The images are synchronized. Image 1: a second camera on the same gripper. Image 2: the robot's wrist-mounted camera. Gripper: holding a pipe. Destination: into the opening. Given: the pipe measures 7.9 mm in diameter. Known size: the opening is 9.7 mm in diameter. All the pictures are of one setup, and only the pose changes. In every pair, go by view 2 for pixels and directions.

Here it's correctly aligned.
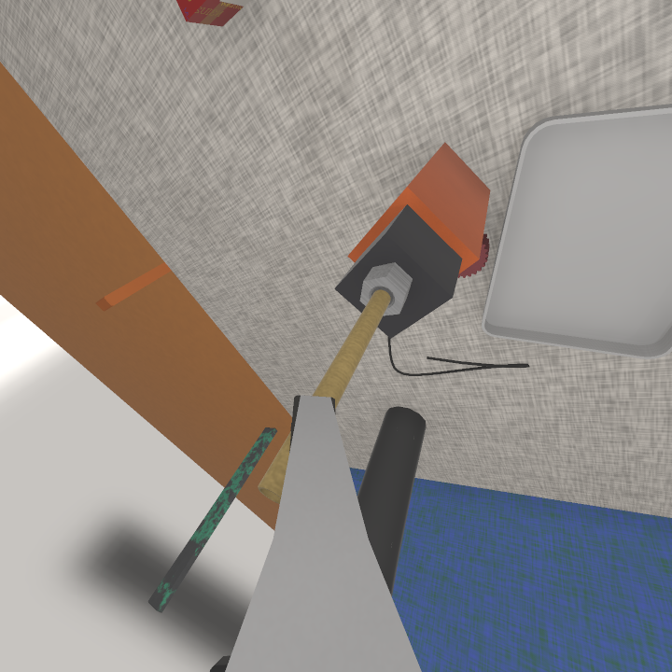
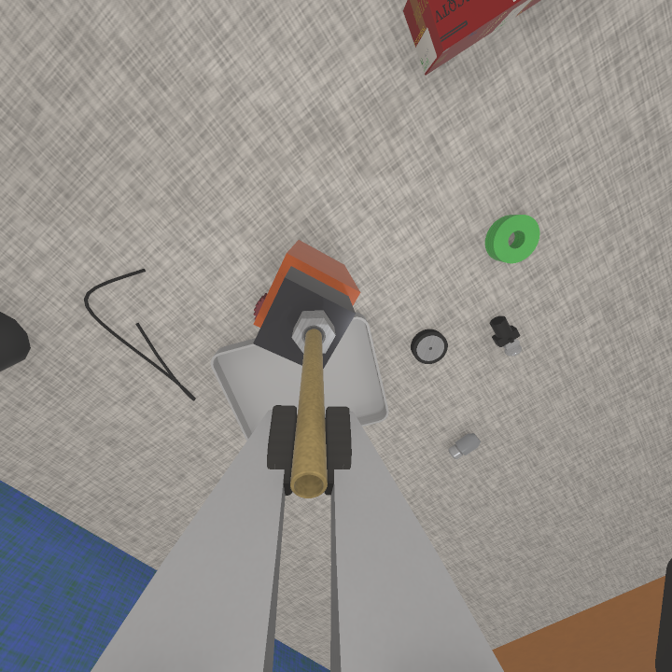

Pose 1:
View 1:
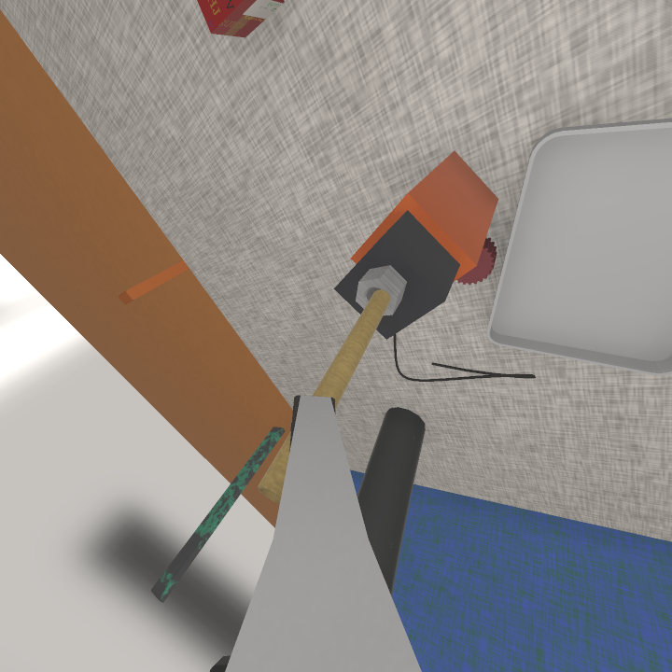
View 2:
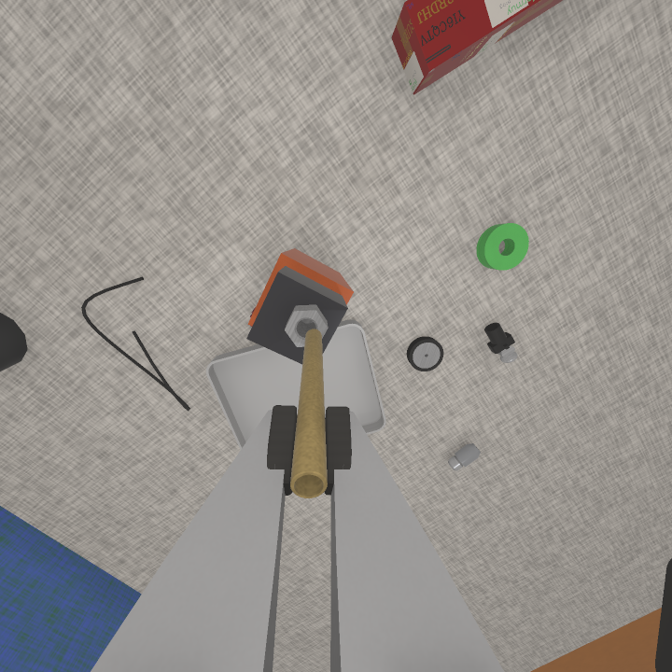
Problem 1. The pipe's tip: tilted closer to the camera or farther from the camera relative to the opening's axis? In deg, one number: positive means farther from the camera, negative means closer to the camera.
-4
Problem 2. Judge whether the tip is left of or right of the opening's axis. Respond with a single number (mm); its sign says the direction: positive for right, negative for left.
+3.8

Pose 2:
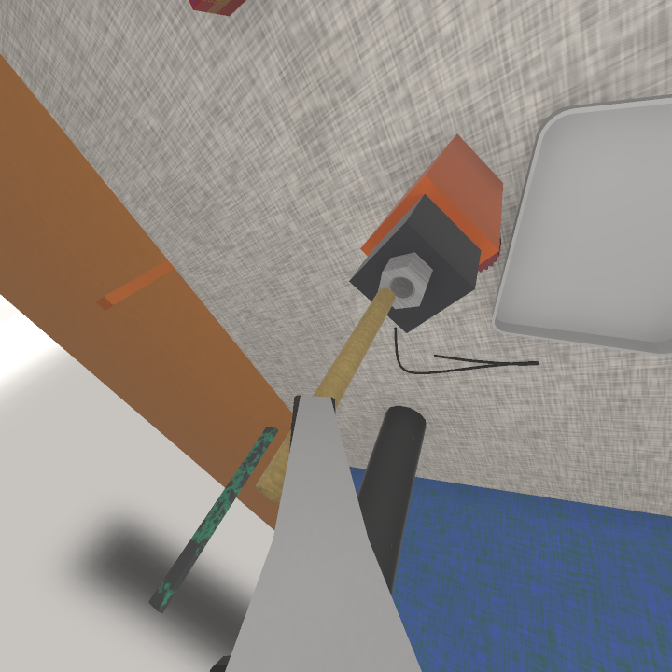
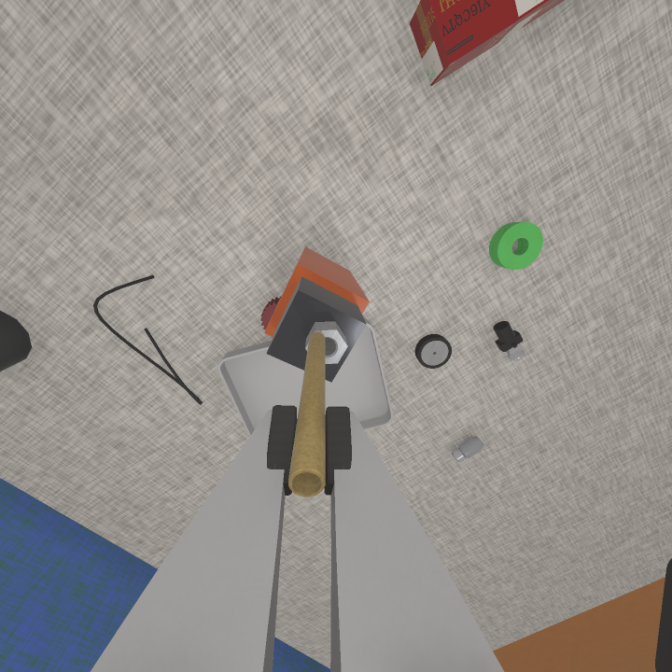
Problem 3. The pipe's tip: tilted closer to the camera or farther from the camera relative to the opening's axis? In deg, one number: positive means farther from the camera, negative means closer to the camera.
+2
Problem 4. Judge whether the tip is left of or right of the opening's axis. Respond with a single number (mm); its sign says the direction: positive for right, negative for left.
-4.4

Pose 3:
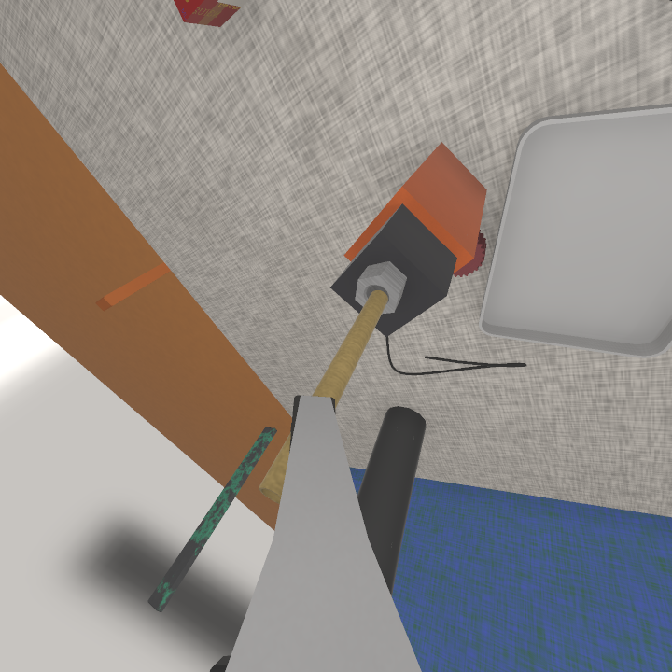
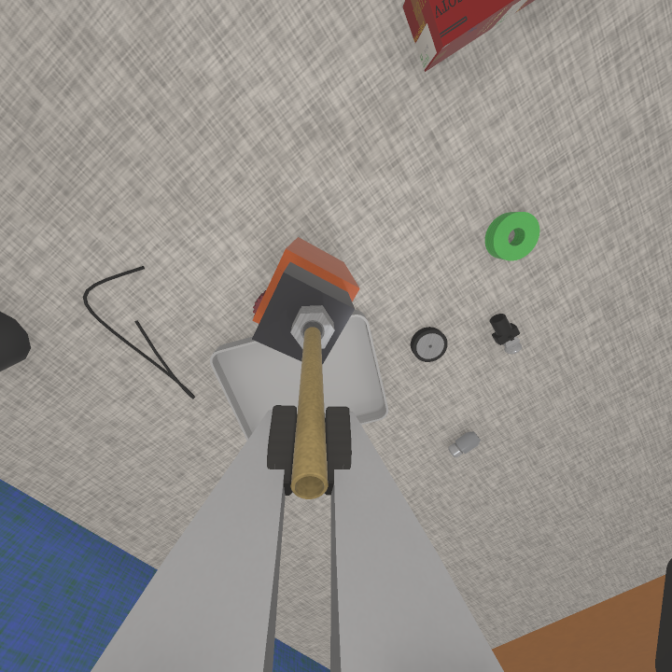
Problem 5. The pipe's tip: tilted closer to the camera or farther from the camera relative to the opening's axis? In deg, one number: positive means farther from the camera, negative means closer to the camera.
-1
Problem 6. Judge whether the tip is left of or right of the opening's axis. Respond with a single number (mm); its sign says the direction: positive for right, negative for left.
0.0

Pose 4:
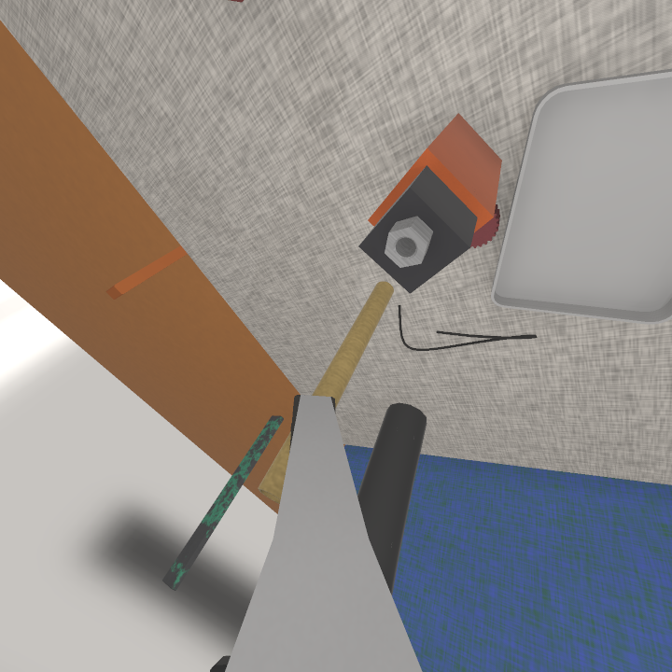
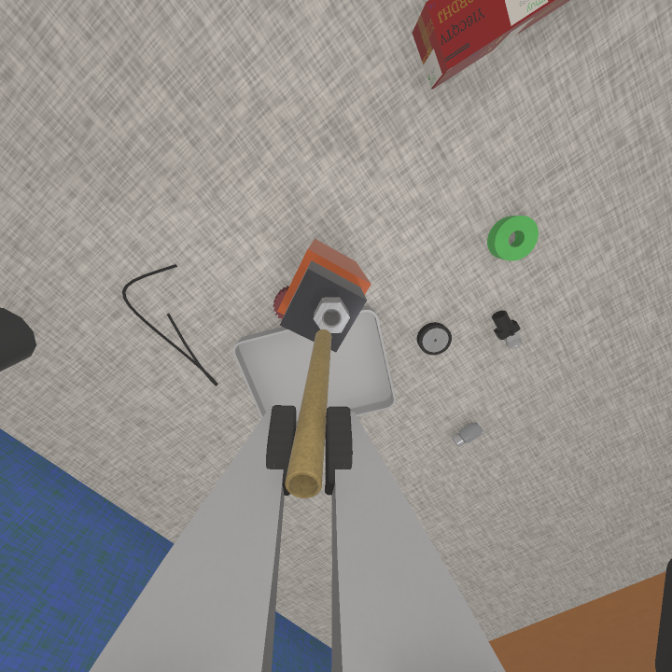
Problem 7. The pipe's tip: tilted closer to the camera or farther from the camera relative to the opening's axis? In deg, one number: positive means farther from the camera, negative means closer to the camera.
0
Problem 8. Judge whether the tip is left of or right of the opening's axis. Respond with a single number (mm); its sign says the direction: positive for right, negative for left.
-4.3

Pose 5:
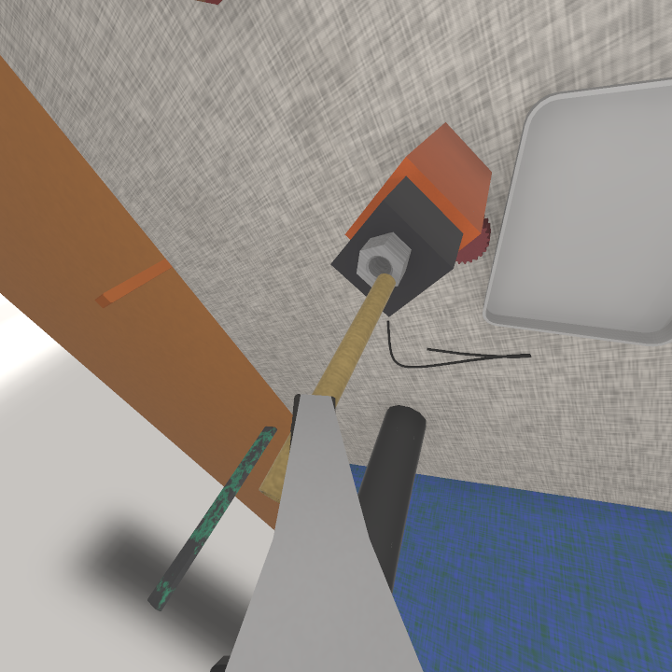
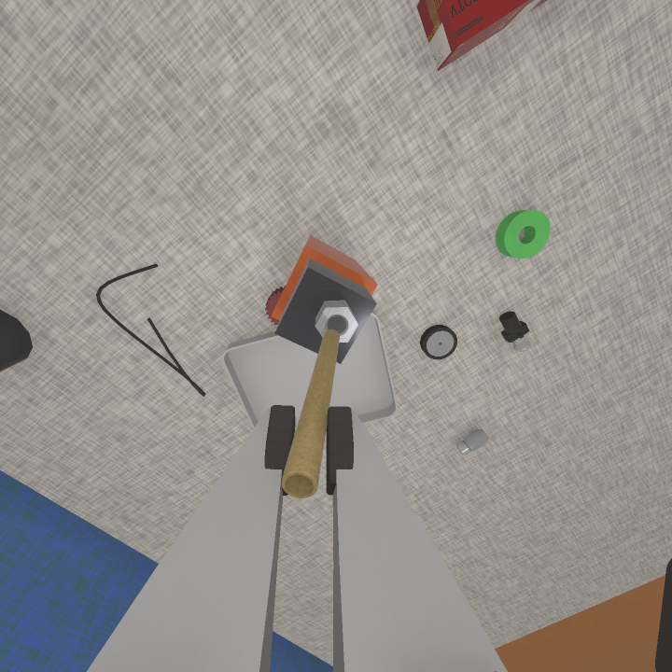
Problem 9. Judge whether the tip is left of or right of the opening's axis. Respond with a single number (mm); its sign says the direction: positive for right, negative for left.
-3.4
